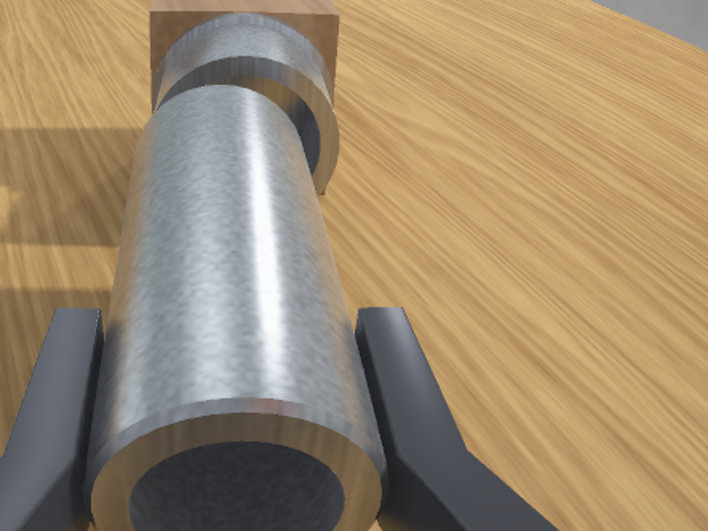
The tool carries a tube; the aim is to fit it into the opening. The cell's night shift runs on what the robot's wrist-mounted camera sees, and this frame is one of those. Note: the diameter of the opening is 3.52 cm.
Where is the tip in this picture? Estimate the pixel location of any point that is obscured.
(219, 164)
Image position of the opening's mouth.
(244, 147)
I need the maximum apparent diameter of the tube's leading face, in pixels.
168 px
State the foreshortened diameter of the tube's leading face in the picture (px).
150 px
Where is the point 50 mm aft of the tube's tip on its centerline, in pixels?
(227, 316)
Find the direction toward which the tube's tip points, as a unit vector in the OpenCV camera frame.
[0.00, -0.52, 0.85]
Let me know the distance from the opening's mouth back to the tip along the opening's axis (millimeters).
18 mm
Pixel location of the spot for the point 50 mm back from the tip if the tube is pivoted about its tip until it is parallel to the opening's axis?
(214, 315)
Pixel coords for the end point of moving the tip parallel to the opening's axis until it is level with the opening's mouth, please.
(220, 128)
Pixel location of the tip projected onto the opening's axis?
(246, 184)
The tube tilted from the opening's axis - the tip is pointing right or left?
Left
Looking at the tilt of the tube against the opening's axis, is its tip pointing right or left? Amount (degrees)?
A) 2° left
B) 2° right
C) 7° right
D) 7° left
A
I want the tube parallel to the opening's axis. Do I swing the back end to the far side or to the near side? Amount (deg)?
0°
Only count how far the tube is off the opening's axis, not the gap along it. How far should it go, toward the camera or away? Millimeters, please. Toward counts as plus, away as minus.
-5 mm
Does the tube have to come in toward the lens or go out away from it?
out
